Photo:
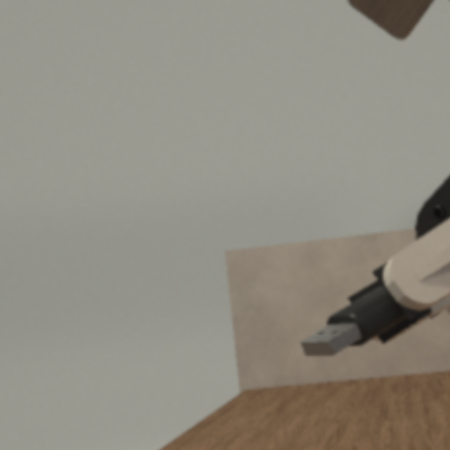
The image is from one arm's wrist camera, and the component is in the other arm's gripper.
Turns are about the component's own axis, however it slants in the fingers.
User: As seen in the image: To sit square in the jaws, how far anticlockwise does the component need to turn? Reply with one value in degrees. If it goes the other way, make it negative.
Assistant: 27.8
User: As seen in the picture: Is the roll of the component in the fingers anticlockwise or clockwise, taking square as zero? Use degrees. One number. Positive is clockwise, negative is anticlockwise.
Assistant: 27.8
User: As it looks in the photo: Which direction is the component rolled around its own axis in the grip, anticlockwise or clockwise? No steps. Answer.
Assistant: Clockwise
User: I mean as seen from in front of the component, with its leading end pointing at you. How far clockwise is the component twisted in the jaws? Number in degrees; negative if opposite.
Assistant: 27.8
